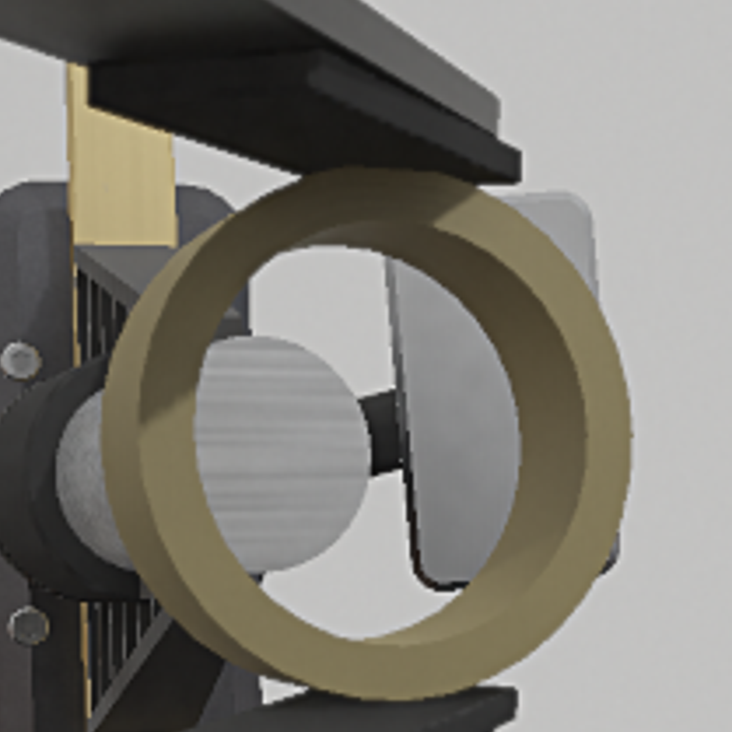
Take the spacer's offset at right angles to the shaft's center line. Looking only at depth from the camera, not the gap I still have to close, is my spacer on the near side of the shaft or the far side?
It's on the near side.
